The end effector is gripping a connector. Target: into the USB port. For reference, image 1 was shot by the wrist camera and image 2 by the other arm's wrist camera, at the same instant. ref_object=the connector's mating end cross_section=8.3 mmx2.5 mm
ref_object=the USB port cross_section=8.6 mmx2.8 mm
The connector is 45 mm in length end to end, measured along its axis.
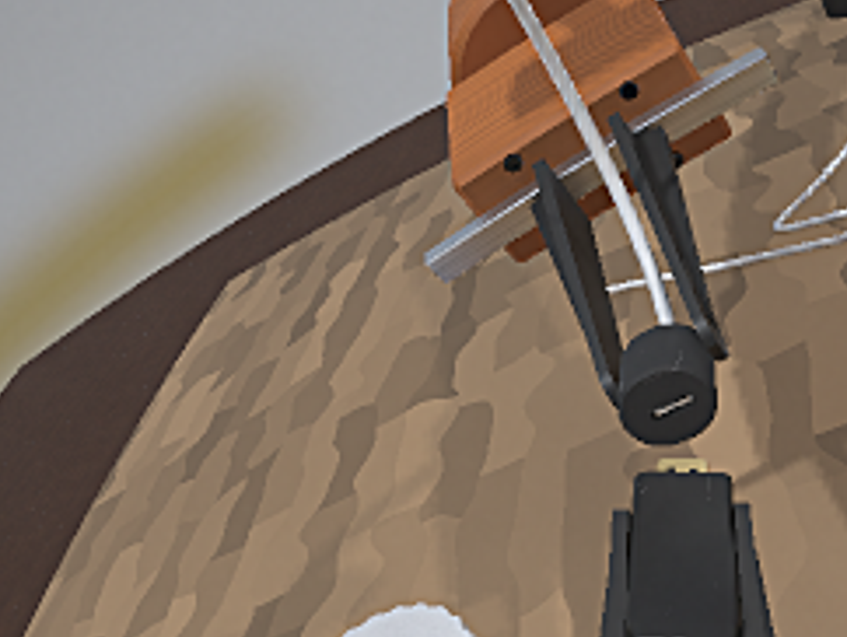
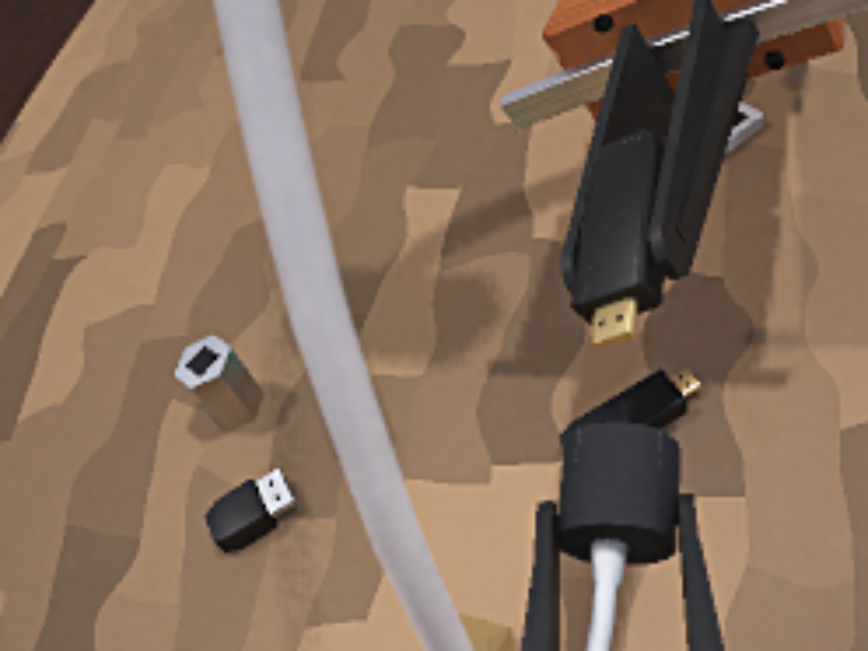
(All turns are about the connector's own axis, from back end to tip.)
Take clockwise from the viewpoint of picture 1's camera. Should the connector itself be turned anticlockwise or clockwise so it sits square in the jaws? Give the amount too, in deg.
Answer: Anticlockwise, 4.1°
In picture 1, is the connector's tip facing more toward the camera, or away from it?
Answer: Away
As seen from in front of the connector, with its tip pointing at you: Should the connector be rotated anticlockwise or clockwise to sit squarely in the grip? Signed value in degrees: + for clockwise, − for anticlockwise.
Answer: 4.1
